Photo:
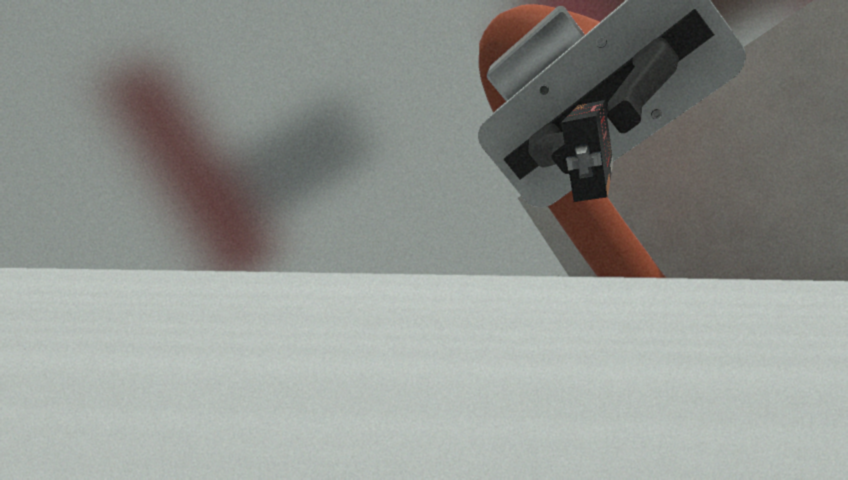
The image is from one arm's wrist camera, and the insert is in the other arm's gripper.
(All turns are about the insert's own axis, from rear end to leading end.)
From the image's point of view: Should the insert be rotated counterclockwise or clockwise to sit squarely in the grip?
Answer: counterclockwise
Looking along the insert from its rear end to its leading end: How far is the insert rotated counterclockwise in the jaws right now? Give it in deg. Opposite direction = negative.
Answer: 28
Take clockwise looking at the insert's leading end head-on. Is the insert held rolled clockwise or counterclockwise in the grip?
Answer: clockwise
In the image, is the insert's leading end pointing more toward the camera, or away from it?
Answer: toward
